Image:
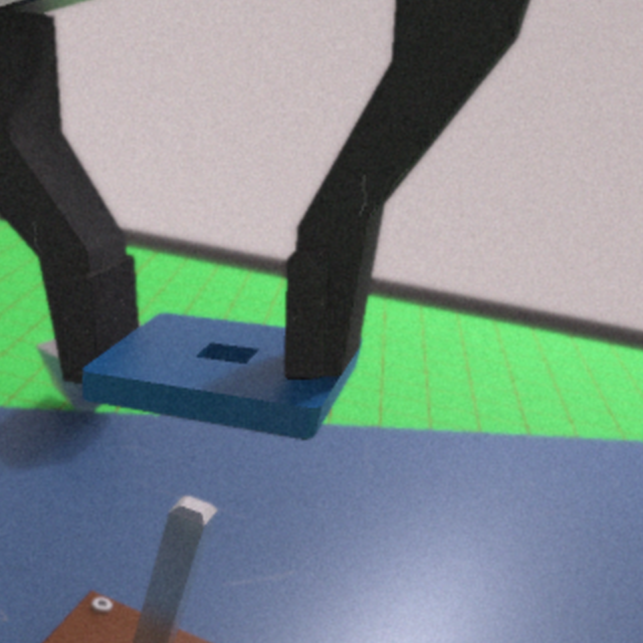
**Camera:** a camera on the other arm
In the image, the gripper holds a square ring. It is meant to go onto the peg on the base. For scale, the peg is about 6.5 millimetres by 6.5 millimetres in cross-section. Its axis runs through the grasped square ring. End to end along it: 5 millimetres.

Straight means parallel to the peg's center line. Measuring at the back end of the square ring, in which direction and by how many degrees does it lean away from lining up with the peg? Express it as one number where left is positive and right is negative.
+8°

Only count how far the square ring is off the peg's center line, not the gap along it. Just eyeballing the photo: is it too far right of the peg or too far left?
It's too far left.

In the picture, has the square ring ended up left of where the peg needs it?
Yes

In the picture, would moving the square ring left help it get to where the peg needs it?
No

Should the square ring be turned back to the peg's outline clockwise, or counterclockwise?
clockwise

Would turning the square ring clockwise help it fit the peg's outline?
Yes.

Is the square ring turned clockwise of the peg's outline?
No.
